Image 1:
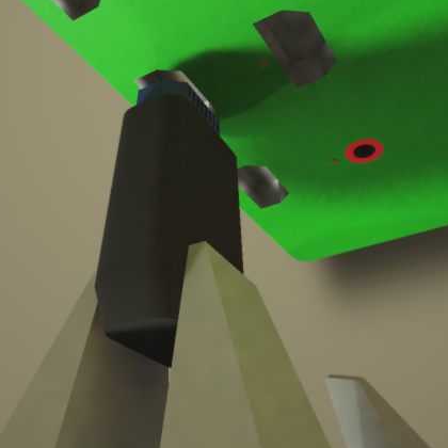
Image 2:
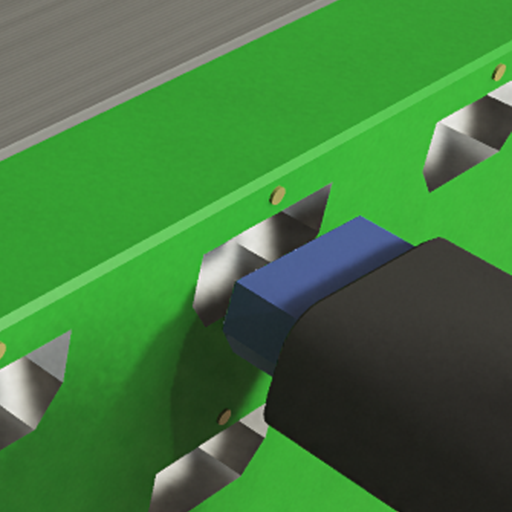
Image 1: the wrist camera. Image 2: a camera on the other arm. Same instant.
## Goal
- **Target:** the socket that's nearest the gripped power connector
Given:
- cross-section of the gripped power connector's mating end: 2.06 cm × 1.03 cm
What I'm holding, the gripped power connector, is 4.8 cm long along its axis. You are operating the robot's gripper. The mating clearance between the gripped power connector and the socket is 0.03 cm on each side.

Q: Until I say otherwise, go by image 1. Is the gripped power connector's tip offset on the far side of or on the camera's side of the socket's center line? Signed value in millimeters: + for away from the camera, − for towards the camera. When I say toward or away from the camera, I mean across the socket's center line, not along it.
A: -1
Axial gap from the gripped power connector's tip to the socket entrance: 4 mm
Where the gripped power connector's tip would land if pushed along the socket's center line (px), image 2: x=257, y=270
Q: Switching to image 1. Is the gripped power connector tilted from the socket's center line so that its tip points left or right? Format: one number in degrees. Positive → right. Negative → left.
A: -0.8
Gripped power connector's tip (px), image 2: x=286, y=286
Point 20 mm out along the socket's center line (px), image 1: x=174, y=172
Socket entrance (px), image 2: x=259, y=259
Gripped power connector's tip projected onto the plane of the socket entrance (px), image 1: x=184, y=98
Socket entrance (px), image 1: x=179, y=100
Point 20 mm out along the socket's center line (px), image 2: x=424, y=356
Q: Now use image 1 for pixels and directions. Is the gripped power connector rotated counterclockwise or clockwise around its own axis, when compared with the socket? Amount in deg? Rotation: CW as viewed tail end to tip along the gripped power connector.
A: Clockwise, 2.4°
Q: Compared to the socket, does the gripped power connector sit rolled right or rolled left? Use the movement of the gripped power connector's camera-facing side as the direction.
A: Right
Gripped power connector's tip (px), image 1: x=184, y=109
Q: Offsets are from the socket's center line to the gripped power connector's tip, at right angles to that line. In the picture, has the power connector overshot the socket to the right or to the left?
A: It has overshot to the right.
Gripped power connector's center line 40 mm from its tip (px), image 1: x=176, y=290
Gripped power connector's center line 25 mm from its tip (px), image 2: x=497, y=415
